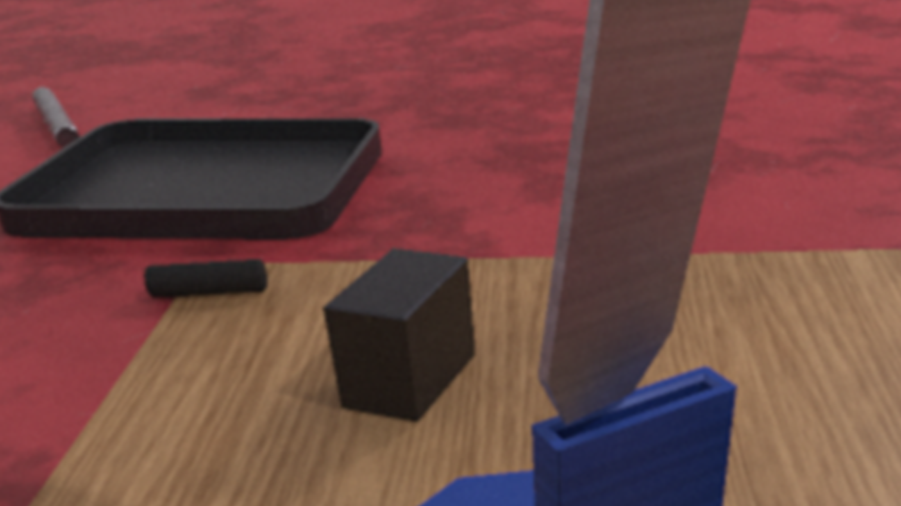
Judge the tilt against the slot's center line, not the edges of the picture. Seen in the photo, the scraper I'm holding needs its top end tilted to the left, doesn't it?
Yes
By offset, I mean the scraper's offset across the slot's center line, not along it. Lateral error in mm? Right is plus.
-5.0 mm
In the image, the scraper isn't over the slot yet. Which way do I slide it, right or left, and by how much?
Right, 5.0 mm
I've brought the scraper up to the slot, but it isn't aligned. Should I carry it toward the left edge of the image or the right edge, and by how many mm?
The right edge, 5.0 mm
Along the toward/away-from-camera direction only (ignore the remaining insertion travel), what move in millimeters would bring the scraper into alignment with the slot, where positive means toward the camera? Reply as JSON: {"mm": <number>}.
{"mm": -4.2}
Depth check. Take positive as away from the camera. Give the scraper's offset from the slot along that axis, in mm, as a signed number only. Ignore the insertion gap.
-4.2
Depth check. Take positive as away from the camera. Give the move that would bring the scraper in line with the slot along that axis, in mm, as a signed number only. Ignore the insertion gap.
+4.2
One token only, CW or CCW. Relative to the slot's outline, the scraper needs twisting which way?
CW
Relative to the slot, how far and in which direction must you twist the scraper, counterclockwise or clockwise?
Twist it 15° clockwise.
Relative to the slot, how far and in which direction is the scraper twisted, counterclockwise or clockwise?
It's twisted 15° counterclockwise.
